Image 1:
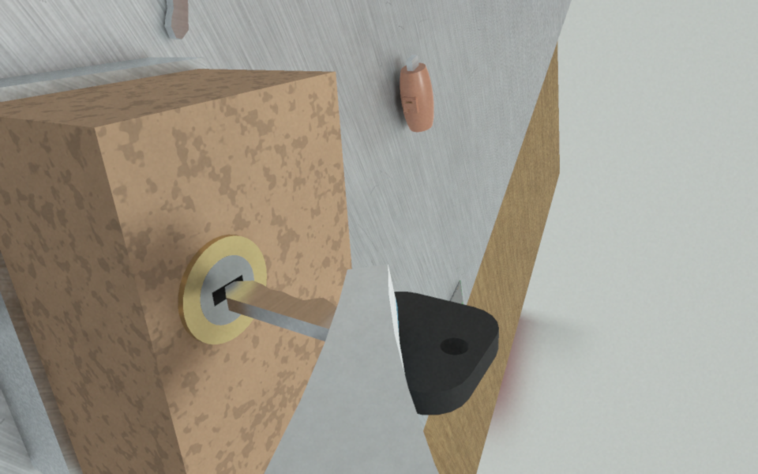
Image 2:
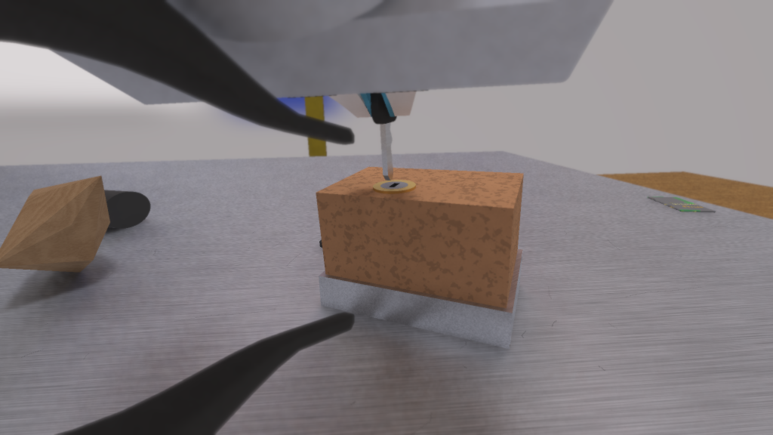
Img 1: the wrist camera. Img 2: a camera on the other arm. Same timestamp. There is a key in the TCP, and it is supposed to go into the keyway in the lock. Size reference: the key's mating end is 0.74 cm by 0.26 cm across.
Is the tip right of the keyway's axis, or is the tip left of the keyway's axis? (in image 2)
Left

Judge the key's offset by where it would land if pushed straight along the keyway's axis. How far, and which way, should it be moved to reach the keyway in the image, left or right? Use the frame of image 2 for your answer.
2.4 mm right

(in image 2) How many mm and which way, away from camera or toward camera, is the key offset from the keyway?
1.2 mm toward the camera.

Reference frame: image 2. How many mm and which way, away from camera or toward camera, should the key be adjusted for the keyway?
1.2 mm away from the camera.

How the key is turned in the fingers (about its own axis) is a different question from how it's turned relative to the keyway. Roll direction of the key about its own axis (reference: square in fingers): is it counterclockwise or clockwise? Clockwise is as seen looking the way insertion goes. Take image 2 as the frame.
Clockwise
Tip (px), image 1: [230, 290]
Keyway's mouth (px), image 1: [228, 290]
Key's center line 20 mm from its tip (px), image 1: [319, 316]
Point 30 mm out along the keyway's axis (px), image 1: [362, 331]
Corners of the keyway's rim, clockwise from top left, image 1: [211, 292], [242, 274], [244, 287], [214, 306]
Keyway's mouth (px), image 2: [394, 185]
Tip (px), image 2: [388, 179]
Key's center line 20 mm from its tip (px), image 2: [386, 137]
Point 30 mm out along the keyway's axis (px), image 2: [391, 121]
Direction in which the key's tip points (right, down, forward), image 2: [0.06, 0.94, 0.33]
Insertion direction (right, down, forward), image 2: [0.05, 0.94, 0.33]
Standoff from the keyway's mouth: 3.1 mm
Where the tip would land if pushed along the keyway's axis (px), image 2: [389, 186]
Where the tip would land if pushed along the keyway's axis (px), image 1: [218, 286]
